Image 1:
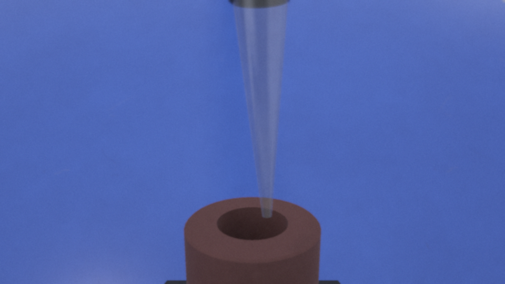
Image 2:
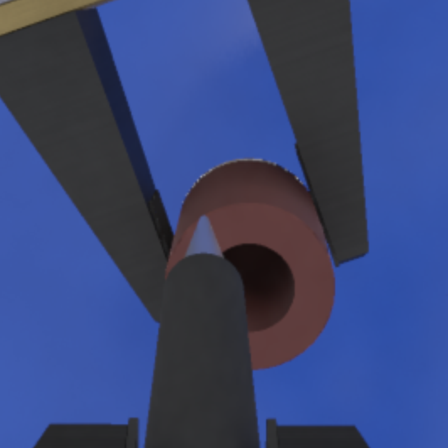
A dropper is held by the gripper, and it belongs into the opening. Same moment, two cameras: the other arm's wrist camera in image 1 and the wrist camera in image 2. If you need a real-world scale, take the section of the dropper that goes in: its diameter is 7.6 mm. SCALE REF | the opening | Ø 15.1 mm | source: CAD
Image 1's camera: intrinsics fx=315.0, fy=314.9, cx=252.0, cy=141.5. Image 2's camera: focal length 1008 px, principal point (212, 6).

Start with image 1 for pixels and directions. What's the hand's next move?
Swing the dropper's rear end 2° to the right, pivoting on its tip. Shift the dropper 15.4 mm further from the camera. Then push it straight in.

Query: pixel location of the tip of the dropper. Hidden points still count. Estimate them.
(266, 215)

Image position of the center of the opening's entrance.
(252, 221)

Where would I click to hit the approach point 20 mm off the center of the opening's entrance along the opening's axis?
(252, 129)

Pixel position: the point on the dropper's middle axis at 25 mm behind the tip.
(261, 52)

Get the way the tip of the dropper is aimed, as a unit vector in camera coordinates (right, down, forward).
[0.04, 0.98, 0.20]

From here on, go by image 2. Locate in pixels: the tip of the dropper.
(204, 220)

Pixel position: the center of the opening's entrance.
(249, 287)

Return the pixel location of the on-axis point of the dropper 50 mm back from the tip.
(203, 347)

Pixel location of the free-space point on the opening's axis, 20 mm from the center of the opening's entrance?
(250, 334)

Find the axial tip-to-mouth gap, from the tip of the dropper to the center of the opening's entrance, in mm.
8.7 mm

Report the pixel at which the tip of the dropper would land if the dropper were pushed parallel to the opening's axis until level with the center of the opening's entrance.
(206, 205)

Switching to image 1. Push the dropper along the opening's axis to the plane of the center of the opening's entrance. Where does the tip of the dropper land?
(266, 264)

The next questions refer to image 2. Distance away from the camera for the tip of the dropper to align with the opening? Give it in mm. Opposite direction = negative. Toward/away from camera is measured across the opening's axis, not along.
13.4

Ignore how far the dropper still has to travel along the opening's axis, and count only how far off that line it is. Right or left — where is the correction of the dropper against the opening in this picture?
Right

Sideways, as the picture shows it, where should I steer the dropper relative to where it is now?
Further right
